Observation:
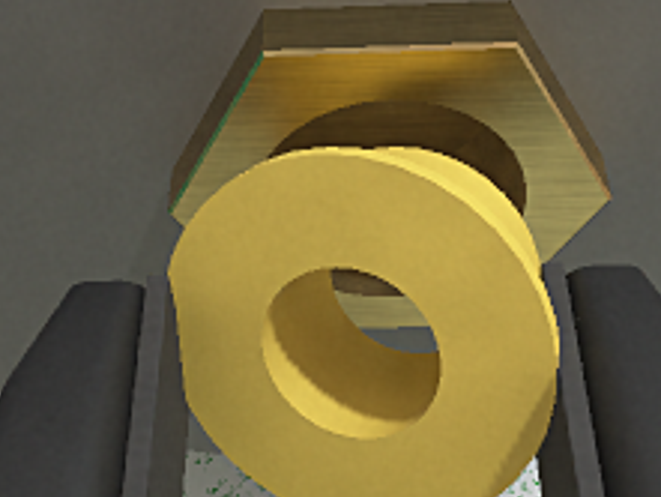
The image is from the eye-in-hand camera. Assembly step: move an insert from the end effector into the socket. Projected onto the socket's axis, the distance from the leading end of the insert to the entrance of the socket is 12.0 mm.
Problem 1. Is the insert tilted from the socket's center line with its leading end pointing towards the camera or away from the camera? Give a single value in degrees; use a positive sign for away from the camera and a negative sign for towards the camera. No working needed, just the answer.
26
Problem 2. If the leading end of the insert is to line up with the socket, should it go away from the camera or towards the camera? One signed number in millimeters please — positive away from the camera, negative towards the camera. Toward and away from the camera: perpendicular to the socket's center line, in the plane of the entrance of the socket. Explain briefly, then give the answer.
Leading end at (408, 278), socket at (389, 207)
Gap along the axis ≈ 12.0 mm
Pushed straight in, it lands at (403, 201)
Its miss has a component of 5.0 px towards the camera
Scale that way ≈ 6.15 px/mm
Offset = 5.0 / 6.15 = 0.8 mm
Answer: 0.8
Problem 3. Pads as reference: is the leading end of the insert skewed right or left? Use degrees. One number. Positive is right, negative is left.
20
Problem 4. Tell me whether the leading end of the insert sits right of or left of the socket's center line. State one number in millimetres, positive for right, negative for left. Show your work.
Leading end at (408, 278), socket at (389, 207)
Gap along the axis ≈ 12.0 mm
Pushed straight in, it lands at (403, 201)
Its miss has a component of 14.3 px right
Scale that way ≈ 8.6 px/mm
Offset = 14.3 / 8.6 = 1.7 mm
Answer: 1.7
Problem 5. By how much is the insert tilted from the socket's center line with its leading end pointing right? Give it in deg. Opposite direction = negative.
19
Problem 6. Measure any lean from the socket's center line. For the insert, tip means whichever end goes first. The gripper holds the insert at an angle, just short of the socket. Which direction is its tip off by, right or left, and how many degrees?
Right, 19 degrees
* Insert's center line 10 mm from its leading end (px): (379, 316)
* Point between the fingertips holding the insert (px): (355, 323)
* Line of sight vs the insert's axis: 29°
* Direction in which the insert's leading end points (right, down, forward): [0.35, -0.45, 0.82]
